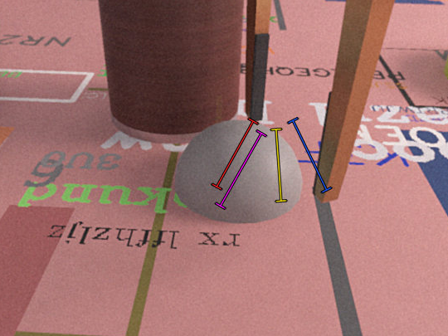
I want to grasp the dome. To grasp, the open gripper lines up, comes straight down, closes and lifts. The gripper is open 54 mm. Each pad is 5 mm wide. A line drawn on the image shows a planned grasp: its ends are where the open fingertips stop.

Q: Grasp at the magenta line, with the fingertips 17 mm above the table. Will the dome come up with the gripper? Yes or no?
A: No
